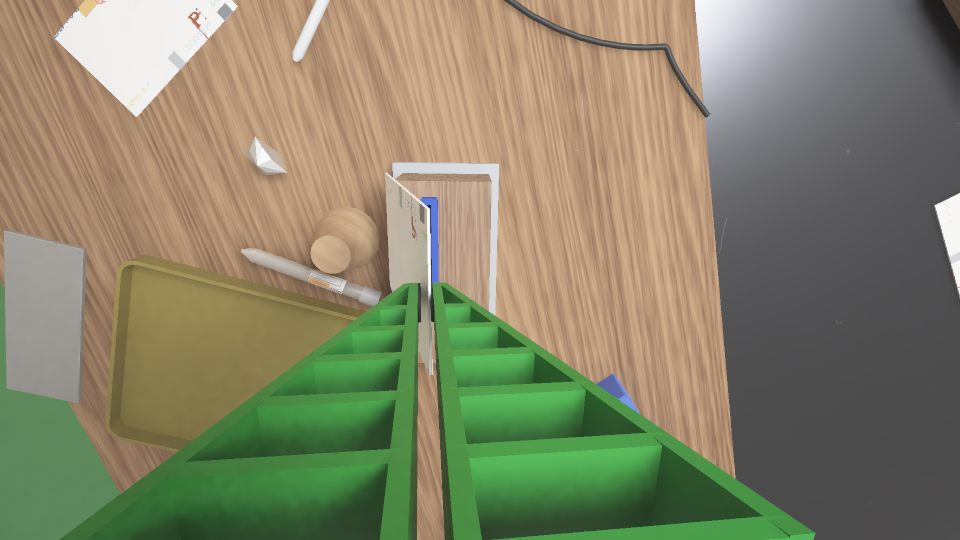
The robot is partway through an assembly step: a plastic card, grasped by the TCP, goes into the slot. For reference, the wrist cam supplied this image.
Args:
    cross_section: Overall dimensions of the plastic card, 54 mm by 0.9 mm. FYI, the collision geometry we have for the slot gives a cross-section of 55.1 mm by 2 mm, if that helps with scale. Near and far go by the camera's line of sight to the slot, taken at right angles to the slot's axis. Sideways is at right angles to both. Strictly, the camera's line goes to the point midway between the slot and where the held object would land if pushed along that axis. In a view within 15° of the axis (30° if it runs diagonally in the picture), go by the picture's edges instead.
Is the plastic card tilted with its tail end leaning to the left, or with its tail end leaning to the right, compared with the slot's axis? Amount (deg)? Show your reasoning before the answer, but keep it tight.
Tip at [388, 231]
50 mm back along its center line: [408, 262]
If it were straight, that would be at [366, 262]
The difference has a component of 38.0 px to the right
At about 2.76 px/mm, that's 38.0 / 2.76 = 13.8 mm
Its tail end leans asin(13.8 / 50) = 16° that way, so its tip points to the left
=> right, 16 degrees
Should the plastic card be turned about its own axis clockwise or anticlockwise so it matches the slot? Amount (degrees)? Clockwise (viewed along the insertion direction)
0 degrees
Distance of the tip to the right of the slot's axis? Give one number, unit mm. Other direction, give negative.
-23.5
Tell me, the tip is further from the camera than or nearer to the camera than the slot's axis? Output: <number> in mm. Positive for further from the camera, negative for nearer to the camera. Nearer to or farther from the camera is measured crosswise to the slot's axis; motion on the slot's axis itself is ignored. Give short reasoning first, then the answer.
Tip at [388, 231], slot at [429, 257]
Gap along the axis ≈ 23.6 mm
Pushed straight in, it lands at [395, 221]
Its miss has a component of 17.8 px nearer to the camera
Scale that way ≈ 1.86 px/mm
Offset = 17.8 / 1.86 = 9.6 mm
=> -9.6
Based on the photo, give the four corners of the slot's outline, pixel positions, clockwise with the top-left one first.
[426, 205], [430, 205], [432, 305], [428, 305]
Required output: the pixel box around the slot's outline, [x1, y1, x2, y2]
[426, 205, 432, 305]
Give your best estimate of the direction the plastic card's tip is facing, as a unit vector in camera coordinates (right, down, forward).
[-0.32, -0.30, 0.90]
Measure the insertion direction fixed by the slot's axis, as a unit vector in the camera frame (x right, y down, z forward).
[-0.02, -0.30, 0.95]
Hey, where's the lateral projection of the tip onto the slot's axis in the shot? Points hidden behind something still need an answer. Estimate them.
[425, 270]
